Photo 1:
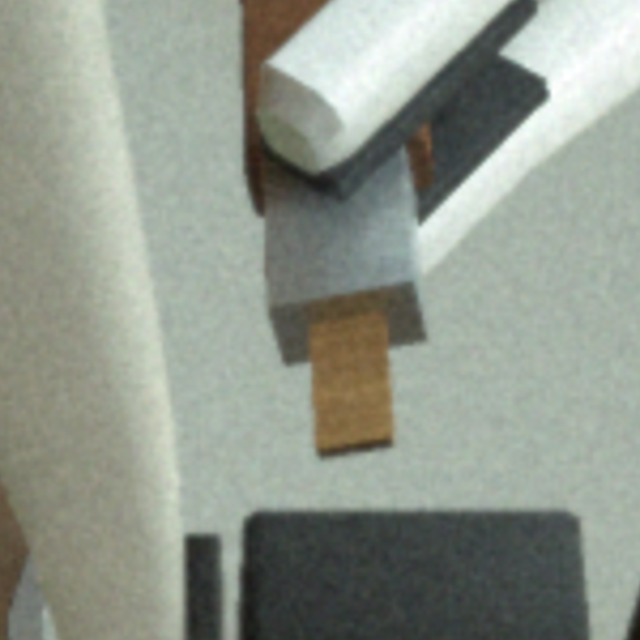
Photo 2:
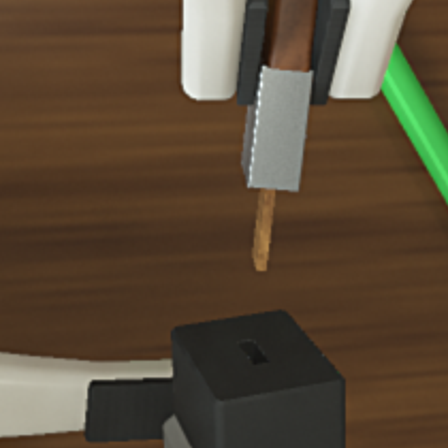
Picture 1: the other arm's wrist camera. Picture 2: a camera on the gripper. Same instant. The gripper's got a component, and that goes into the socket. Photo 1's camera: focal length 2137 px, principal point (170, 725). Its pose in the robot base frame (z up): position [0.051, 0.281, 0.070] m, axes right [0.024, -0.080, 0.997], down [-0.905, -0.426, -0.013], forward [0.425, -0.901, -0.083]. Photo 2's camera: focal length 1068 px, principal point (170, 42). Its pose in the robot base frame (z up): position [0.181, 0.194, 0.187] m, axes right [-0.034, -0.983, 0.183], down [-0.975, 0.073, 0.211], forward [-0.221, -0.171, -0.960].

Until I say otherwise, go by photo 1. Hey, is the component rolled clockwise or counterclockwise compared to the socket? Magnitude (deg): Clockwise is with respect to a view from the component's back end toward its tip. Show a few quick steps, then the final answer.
Across its tip, its midline runs from (316, 454) to (394, 441)
Matched to the socket, that would run from (315, 448) to (394, 448)
So it's rolled about 15° clockwise
=> 15° clockwise
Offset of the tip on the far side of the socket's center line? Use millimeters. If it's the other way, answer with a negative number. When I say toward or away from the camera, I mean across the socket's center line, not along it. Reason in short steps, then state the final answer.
Photo 1: tip at (355, 448), socket at (399, 573)
Photo 2: tip at (259, 262), socket at (253, 351)
Let g be the gap along the axis, d the offset away from photo 1's camera, and s the offset to the right in photo 1
s ≈ -2.4 mm
In photo 1 it looks 8.2 mm out along the axis: 0.87 g - 0.49 d - 0.01 s = 8.2
In photo 2 it looks 0.9 mm across the axis (right is positive): 0.98 d + 0.21 s = 0.9
Solving: g = 10.2 mm, d = 1.4 mm
=> +1.4
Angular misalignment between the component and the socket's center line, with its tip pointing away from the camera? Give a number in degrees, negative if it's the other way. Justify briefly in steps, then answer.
Tip at (355, 448)
20 mm back along its center line: (342, 229)
If it were straight, that would be at (344, 200)
The difference has a component of 25.8 px farther from the camera
At about 9.27 px/mm, that's 25.8 / 9.27 = 2.8 mm
Its back end leans asin(2.8 / 20) = 8° that way, so its tip points closer to the camera
=> -8
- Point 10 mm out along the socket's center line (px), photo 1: (392, 436)
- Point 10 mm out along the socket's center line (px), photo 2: (251, 273)
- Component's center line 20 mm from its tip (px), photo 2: (277, 101)
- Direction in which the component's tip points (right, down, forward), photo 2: [-0.10, 0.98, 0.16]
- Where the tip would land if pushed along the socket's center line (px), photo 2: (260, 340)
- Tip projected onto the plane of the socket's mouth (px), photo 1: (361, 586)
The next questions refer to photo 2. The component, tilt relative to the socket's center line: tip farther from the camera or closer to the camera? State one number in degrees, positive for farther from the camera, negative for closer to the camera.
-3
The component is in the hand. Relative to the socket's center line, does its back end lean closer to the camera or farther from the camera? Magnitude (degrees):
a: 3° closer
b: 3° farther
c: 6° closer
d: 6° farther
b
